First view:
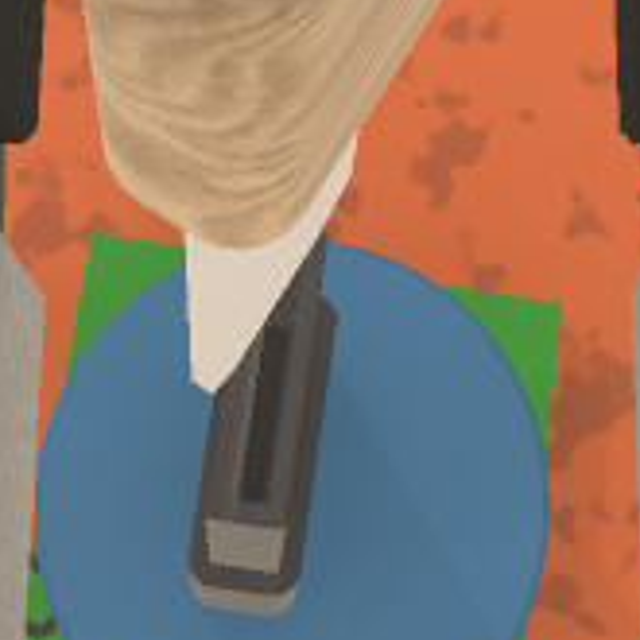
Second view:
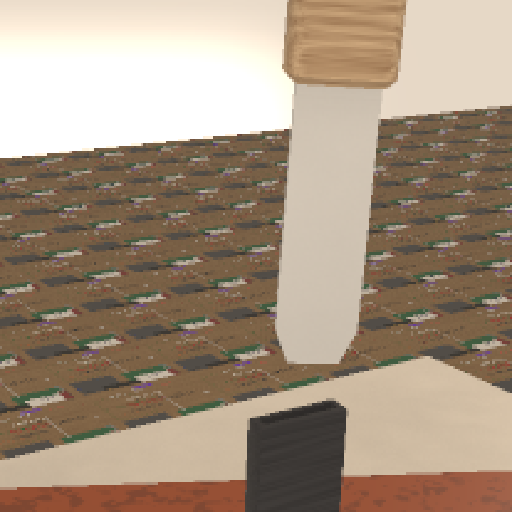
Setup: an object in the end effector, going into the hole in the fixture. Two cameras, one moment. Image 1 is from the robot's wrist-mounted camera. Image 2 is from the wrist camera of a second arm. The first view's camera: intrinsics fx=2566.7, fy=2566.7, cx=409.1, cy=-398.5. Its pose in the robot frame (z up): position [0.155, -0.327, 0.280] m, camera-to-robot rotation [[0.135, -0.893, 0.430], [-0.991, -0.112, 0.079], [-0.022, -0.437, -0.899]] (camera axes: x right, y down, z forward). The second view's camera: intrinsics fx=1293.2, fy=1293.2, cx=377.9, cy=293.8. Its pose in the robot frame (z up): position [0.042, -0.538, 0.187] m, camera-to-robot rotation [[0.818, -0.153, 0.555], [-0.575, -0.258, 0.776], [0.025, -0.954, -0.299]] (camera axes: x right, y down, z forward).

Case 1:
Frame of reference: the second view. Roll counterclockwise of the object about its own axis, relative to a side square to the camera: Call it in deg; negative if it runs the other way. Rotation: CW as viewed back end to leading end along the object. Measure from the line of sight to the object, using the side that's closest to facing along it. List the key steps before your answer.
Across its leading end, its midline runs from (287, 362) to (338, 362)
Square to the camera, that would run from (287, 360) to (338, 364)
So it's rolled about 11° counterclockwise
=> 11
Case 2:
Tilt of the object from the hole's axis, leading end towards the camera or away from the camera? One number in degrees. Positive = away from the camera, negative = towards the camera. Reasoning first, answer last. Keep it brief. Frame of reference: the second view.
Leading end at (312, 362)
50 mm back along its center line: (333, 146)
If it were straight, that would be at (325, 146)
The difference has a component of 1.3 px away from the camera
At about 1.23 px/mm, that's 1.3 / 1.23 = 1.1 mm
Its back end leans asin(1.1 / 50) = 1° that way, so its leading end points towards the camera
=> -1
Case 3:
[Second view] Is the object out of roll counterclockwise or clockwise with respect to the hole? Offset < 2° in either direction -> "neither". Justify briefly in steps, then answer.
Across its leading end, its midline runs from (287, 362) to (338, 362)
Matched to the hole, that would run from (290, 366) to (334, 358)
So it's rolled about 24° clockwise
=> clockwise
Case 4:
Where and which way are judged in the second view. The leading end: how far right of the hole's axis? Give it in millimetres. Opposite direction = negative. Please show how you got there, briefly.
Leading end at (312, 362), hole at (298, 413)
Gap along the axis ≈ 11.7 mm
Pushed straight in, it lands at (309, 409)
Its miss has a component of 11.1 px right
Scale that way ≈ 4.4 px/mm
Offset = 11.1 / 4.4 = 2.5 mm
=> 2.5
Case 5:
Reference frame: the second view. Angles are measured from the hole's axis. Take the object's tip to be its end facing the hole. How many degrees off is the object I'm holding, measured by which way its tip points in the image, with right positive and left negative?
-2°
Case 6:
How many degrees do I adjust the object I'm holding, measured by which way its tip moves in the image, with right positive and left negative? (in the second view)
2°
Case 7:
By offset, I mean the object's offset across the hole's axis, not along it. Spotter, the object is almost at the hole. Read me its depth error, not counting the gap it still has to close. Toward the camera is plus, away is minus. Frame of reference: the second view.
-2.2 mm
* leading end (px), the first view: (270, 300)
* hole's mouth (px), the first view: (268, 371)
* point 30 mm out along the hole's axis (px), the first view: (273, 302)
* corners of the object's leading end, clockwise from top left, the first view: (307, 231), (317, 237), (233, 371), (223, 364)
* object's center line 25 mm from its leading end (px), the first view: (277, 217)
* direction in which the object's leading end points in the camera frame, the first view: [-0.07, 0.46, 0.89]
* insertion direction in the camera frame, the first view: [-0.06, 0.43, 0.90]
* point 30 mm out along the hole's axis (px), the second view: (305, 289)
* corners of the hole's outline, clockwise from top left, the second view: (257, 419), (331, 401), (338, 407), (264, 424)
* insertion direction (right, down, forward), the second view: [-0.07, 0.93, 0.36]
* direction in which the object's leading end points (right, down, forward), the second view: [-0.10, 0.93, 0.34]
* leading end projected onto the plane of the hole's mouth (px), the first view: (269, 327)
